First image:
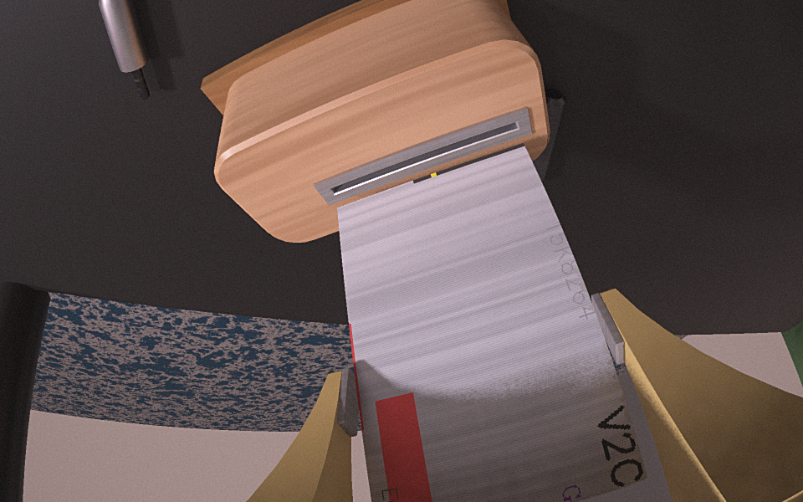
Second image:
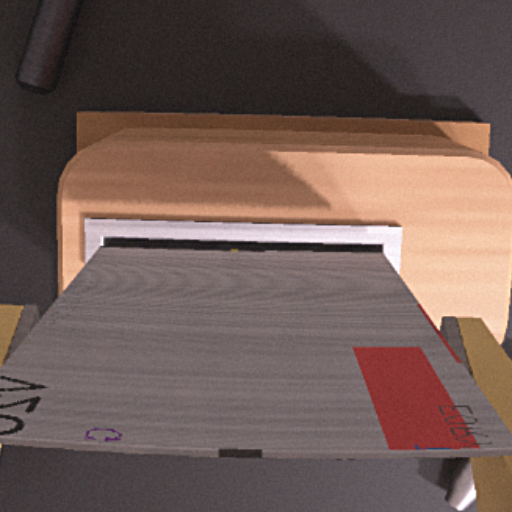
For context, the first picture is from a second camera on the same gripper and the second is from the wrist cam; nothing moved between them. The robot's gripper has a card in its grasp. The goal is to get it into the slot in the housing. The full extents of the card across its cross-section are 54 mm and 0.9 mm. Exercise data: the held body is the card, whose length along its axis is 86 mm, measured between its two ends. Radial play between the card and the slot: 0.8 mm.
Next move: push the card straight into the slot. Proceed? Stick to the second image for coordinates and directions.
Yes. It's lined up and straight, so guide it straight in.
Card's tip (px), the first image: (428,175)
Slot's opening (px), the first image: (423,158)
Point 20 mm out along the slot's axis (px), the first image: (438,213)
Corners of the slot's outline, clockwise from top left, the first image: (330,189), (517,122), (518,128), (334,194)
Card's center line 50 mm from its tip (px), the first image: (472,350)
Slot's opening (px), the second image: (242,247)
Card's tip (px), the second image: (242,252)
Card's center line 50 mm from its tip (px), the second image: (239,333)
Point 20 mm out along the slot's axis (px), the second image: (241,272)
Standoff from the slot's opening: 6 mm
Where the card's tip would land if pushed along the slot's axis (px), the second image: (242,245)
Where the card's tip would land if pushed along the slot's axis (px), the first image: (423,159)
